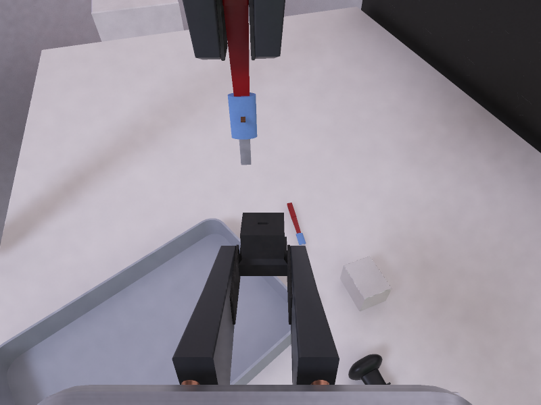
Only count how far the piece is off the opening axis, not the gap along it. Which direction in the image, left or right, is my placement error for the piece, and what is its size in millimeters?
Left, 5 mm

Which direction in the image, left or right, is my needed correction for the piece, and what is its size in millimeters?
Right, 5 mm

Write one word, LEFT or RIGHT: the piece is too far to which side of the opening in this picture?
LEFT

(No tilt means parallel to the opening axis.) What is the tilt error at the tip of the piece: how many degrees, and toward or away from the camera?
10° away from the camera

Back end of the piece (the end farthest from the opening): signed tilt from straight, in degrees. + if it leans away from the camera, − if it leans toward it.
-10°
